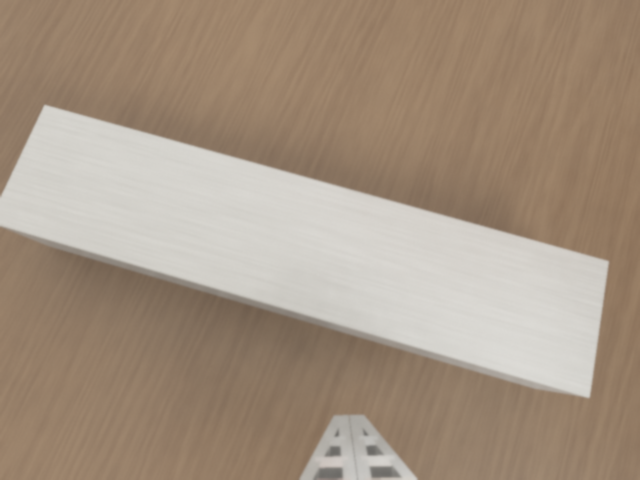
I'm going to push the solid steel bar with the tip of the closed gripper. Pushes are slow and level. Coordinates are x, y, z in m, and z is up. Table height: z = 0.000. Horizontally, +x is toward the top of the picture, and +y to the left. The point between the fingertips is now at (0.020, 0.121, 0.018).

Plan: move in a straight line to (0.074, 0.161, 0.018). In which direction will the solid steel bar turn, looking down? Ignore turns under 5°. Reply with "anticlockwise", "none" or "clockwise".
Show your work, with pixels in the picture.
The push goes from (348, 427) to (216, 240).
In the picture, it goes mostly up.
The center of mass is at (300, 253).
The push's line passes left of the center of mass.
Pushing up, left of the center of mass, turns it clockwise.
Answer: clockwise
